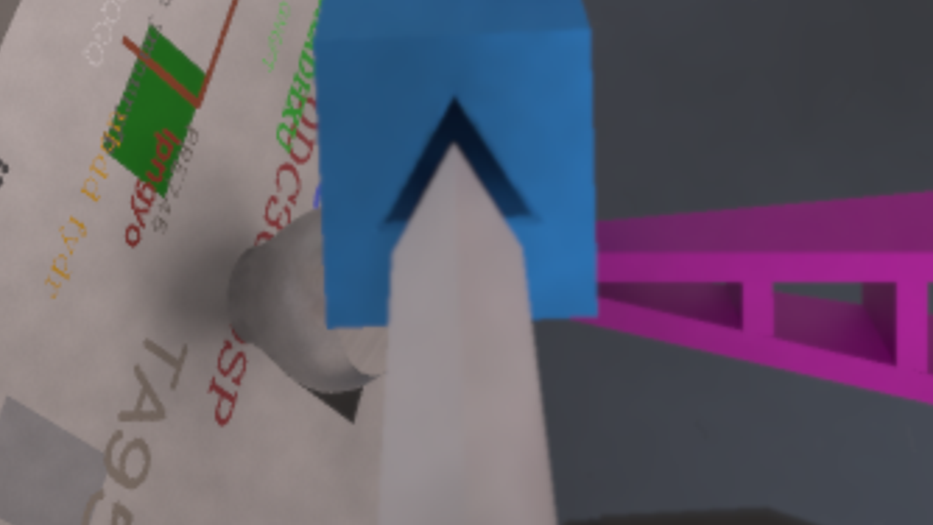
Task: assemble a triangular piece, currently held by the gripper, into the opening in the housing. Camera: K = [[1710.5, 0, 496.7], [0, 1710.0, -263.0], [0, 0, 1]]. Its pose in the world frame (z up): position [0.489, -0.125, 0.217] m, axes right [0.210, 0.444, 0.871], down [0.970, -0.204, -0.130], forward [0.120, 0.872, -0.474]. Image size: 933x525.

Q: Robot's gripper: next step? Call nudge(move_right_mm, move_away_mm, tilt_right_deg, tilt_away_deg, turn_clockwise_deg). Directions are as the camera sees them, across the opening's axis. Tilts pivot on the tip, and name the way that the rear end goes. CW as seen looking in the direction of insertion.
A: nudge(0.2, 0.4, 0, 0, 0)
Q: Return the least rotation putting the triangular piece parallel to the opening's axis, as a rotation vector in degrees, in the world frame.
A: [0, 0, 0]
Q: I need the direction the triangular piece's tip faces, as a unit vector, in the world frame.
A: [-0.01, 0.87, -0.49]
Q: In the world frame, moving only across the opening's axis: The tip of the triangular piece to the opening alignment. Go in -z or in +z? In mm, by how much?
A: 0.1 mm +z
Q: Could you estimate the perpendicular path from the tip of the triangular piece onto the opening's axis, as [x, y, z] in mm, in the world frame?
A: [0.4, 0.1, 0.1]
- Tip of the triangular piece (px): (456, 213)
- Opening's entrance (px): (457, 180)
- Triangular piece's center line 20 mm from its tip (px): (460, 328)
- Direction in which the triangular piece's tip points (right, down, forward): [-0.04, -0.12, 0.99]
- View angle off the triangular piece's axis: 23°
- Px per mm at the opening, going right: 11.7
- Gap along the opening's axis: 7.8 mm
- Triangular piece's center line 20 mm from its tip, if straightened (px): (460, 330)
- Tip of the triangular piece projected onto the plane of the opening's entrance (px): (454, 176)
